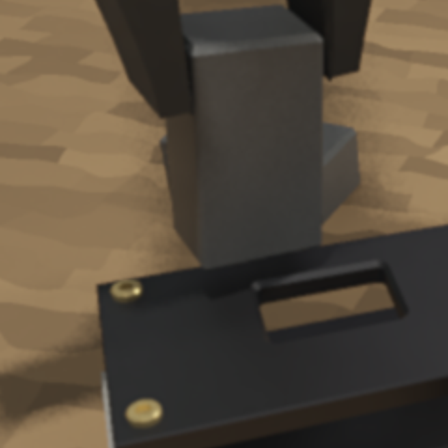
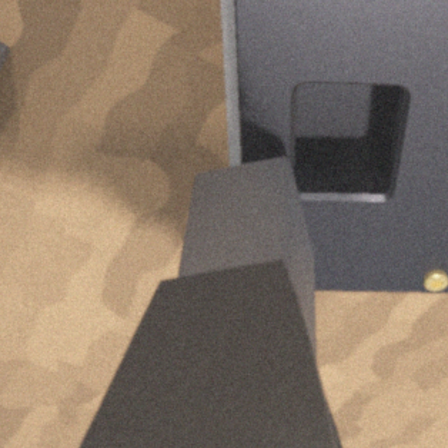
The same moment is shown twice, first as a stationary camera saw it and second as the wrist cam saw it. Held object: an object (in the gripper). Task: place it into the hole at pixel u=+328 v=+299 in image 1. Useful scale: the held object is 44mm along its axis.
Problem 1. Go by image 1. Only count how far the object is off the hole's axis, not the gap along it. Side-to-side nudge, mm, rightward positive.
13.5 mm

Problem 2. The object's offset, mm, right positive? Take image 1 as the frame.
-13.5 mm

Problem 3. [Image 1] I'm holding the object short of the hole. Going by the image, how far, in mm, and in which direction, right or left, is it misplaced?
13.5 mm, left

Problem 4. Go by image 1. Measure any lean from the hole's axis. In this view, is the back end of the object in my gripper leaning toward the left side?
No

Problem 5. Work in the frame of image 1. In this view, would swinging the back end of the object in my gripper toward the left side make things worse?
No

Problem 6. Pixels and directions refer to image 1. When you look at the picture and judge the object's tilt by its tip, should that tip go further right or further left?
The tip should go further right.

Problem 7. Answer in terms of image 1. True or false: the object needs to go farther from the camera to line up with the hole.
False

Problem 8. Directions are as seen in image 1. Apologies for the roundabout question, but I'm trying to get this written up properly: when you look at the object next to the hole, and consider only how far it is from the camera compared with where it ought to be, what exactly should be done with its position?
Move it closer to the camera

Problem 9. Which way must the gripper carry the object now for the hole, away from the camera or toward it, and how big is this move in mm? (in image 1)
Toward the camera, 15.0 mm.

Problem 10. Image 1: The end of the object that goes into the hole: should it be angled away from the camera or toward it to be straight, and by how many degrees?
Away from the camera, 2°

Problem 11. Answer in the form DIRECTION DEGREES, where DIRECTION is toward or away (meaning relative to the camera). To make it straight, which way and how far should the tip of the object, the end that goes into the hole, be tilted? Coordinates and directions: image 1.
away 2

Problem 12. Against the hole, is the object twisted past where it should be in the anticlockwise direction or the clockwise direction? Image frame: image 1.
anticlockwise

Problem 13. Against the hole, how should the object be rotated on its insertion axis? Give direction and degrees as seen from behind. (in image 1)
Clockwise 13°
